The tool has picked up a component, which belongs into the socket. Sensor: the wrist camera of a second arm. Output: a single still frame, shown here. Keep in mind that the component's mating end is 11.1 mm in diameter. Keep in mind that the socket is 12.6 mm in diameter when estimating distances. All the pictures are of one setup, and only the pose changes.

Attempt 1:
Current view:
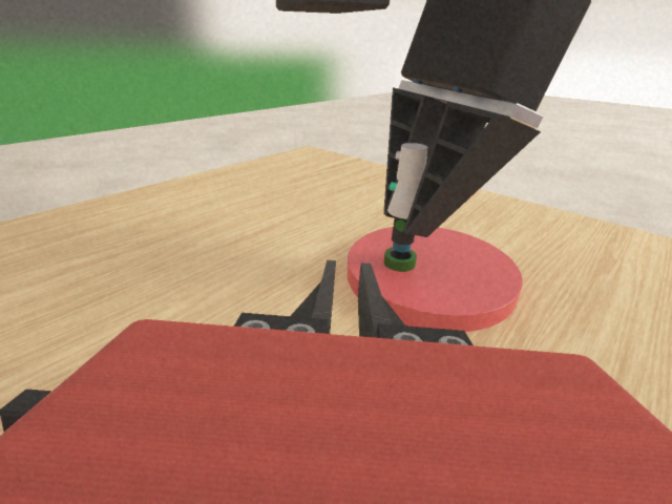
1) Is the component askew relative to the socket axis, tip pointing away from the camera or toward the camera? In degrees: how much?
0°

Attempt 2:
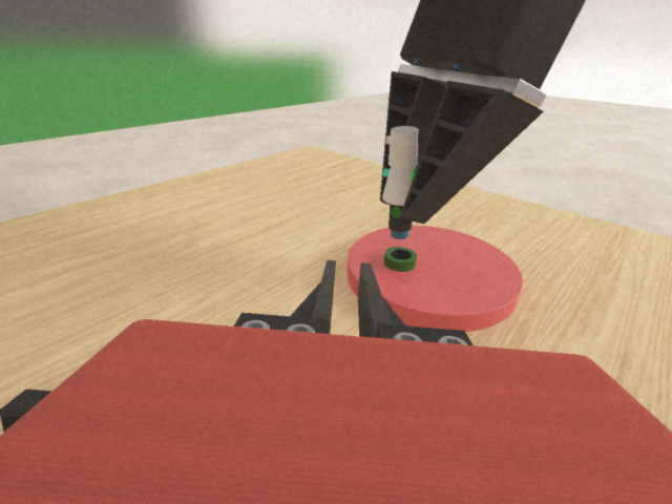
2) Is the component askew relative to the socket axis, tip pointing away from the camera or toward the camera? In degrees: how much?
away, 3°
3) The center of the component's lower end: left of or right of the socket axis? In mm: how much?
left, 2.0 mm

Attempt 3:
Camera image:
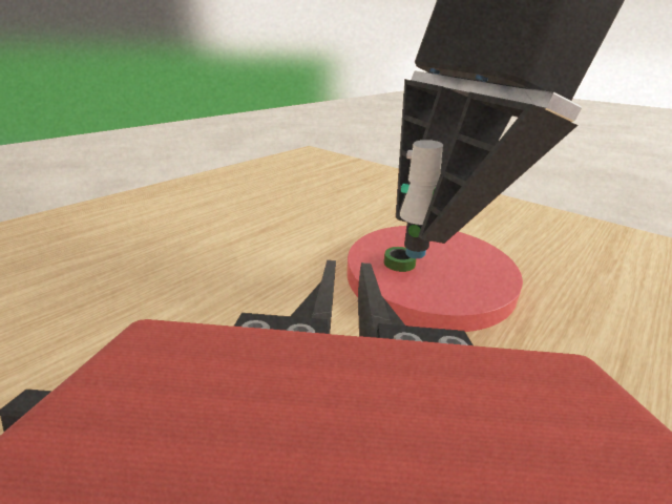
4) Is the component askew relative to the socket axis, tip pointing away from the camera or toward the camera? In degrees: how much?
away, 4°
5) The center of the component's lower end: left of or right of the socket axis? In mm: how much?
right, 8.5 mm

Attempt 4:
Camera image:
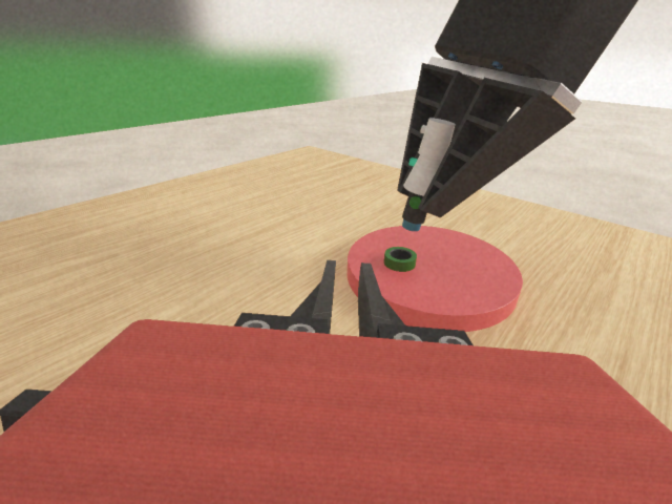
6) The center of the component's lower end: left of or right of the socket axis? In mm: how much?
right, 3.8 mm
